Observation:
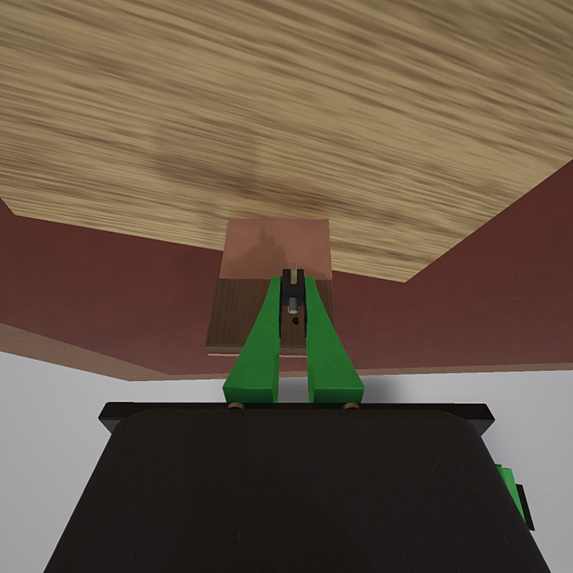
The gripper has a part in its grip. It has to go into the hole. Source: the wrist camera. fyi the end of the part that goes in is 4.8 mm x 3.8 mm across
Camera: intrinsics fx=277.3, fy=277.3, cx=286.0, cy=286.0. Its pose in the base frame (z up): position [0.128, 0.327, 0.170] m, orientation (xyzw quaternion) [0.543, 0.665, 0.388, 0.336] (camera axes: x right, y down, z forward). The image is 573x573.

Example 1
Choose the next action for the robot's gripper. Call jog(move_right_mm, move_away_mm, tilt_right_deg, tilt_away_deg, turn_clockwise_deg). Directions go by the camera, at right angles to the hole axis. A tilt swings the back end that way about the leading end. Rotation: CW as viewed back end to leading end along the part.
jog(3.3, -2.6, -2, 0, 1)

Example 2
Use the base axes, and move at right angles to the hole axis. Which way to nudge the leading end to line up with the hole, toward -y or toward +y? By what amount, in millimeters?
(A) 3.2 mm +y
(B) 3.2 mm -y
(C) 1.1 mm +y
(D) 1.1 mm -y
A

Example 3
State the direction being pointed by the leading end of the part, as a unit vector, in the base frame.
[0.99, 0.17, 0.00]

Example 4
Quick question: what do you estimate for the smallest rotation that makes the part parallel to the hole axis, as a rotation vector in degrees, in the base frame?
[0, 0, 2]

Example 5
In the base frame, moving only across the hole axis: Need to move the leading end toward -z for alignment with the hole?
No

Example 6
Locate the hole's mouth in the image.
(296, 320)

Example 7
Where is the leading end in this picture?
(291, 309)

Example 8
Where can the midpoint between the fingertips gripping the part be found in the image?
(292, 284)

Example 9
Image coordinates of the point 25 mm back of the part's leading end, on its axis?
(292, 292)

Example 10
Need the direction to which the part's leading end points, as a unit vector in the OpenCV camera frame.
[-0.01, 0.47, 0.88]

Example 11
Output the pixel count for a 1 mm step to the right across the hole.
1.5

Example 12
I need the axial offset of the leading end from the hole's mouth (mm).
12.1

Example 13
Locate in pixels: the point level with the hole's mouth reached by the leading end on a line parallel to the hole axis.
(291, 317)

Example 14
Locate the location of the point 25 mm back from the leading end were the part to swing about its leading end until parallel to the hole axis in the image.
(290, 291)
